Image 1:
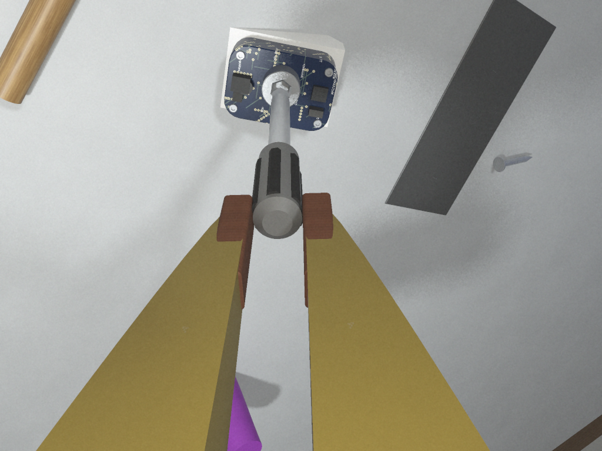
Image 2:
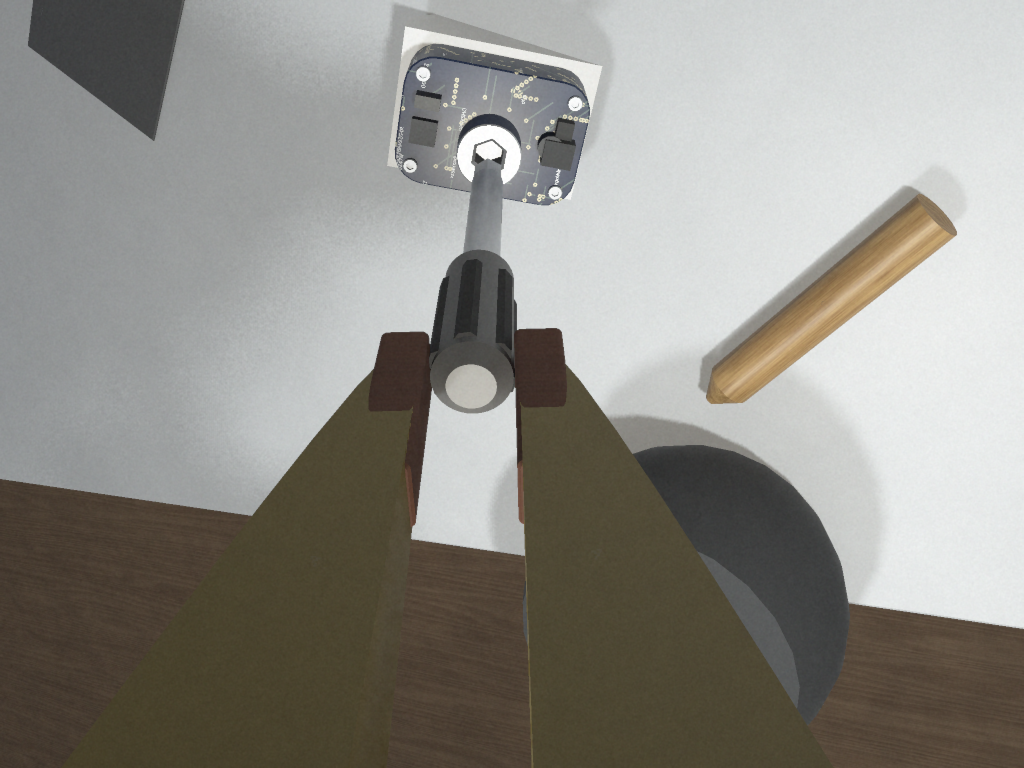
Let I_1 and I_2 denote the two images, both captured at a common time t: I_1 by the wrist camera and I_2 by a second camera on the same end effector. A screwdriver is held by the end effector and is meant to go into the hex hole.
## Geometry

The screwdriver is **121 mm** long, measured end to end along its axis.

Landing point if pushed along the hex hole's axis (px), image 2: (488, 160)
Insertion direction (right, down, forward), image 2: [-0.01, -0.52, 0.86]
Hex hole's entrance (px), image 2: (489, 157)
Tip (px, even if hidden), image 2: (488, 172)
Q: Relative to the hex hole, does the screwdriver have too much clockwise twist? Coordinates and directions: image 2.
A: No.
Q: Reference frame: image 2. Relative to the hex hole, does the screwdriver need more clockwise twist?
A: Yes.
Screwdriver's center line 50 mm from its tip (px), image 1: (279, 134)
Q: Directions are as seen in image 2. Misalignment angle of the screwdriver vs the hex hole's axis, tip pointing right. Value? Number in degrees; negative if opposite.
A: 1
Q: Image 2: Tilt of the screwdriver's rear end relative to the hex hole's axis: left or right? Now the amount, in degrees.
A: Left, 1°
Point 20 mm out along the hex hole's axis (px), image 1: (280, 103)
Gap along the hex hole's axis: 11.4 mm
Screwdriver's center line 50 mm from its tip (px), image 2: (483, 237)
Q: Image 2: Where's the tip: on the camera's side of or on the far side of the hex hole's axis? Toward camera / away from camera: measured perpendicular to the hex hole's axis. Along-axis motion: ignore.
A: Far side
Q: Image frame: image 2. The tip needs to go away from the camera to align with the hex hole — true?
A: No
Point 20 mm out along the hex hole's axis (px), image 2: (488, 178)
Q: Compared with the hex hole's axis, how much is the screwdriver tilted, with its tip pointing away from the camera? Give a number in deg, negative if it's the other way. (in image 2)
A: 0
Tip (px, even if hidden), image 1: (280, 95)
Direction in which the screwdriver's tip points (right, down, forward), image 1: [-0.02, -0.52, 0.85]
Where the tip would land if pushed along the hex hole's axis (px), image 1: (281, 88)
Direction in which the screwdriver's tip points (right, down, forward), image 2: [0.00, -0.51, 0.86]
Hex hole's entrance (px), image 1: (281, 90)
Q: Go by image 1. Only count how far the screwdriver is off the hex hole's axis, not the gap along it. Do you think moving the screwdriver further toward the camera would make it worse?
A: Yes
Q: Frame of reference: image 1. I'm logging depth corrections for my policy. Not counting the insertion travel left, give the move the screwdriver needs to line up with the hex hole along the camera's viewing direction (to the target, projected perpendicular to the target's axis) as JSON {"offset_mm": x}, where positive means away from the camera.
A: {"offset_mm": 0.9}
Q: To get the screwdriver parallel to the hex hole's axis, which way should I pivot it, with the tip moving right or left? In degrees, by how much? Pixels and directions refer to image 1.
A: Right, 1°
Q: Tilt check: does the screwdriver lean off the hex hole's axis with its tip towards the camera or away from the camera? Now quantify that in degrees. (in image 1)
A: 0°
